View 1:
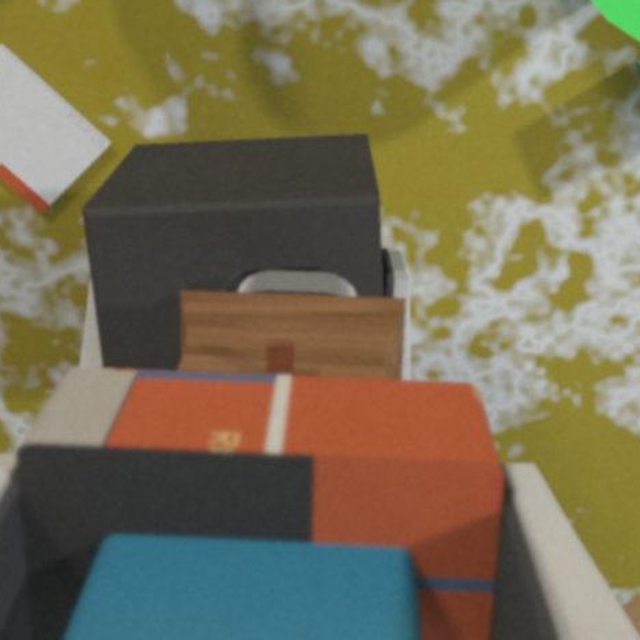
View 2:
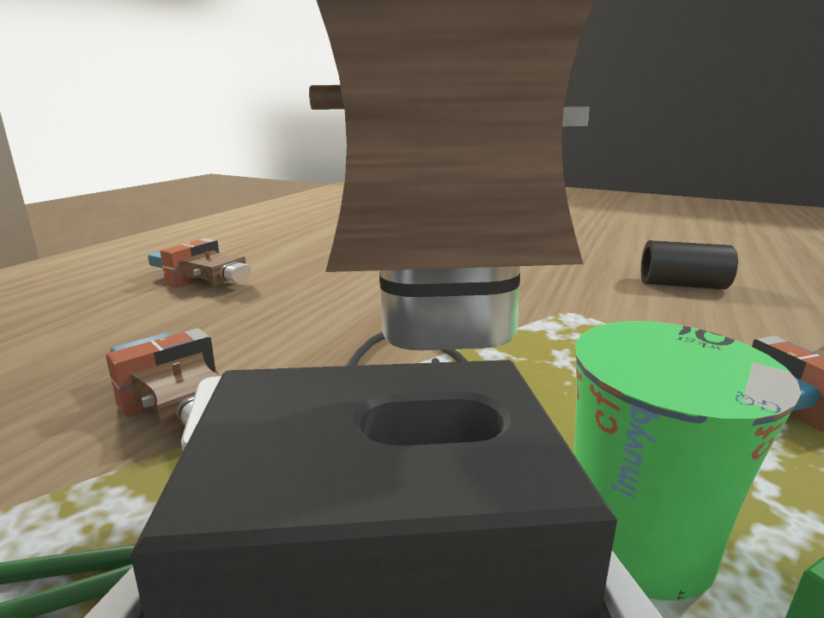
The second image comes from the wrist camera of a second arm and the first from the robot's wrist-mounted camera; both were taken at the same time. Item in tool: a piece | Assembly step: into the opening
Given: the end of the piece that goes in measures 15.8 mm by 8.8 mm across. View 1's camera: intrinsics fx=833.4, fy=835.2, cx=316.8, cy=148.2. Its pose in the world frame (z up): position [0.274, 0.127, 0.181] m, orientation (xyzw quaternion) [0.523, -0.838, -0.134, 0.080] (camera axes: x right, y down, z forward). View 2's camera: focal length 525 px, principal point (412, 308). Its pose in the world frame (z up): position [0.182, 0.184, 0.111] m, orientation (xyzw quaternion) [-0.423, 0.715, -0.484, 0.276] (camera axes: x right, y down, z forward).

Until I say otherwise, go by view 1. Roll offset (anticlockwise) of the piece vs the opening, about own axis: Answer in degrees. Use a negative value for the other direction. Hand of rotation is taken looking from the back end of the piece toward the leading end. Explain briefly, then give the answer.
Across its leading end, its midline runs from (240, 299) to (354, 303)
Matched to the opening, that would run from (240, 303) to (354, 299)
So it's rolled about 4° clockwise
Answer: -4
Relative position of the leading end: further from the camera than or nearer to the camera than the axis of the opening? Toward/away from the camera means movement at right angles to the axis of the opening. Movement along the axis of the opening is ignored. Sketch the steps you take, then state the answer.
View 1: leading end at (297, 301), opening at (283, 302)
View 2: leading end at (449, 334), opening at (432, 415)
Let g be the gap along the axis, d the offset away from view 1's camera, and s the offset to the right in view 1
s ≈ 1.8 mm
In view 1 it looks -0.3 mm out along the axis: 0.44 g + 0.9 d - 0.02 s = -0.3
In view 2 it looks 9.4 mm out along the axis: 0.86 g - 0.52 d + 0.01 s = 9.4
Solving: g = 8.3 mm, d = -4.3 mm
Answer: nearer
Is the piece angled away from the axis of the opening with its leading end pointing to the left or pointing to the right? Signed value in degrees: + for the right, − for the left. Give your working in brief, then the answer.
Leading end at (297, 301)
50 mm back along its center line: (252, 612)
If it were straight, that would be at (275, 613)
The difference has a component of 22.3 px to the left
At about 14.07 px/mm, that's 22.3 / 14.07 = 1.6 mm
Its back end leans asin(1.6 / 50) = 2° that way, so its leading end points to the right
Answer: 2
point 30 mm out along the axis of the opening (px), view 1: (269, 429)
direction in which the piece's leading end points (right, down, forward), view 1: [0.04, -0.26, 0.96]
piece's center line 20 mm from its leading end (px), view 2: (449, 158)
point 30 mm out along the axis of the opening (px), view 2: (439, 143)
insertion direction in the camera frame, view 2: [-0.01, 0.94, 0.34]
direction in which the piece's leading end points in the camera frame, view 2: [0.02, 0.94, 0.34]
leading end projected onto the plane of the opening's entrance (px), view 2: (447, 397)
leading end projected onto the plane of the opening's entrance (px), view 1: (299, 275)
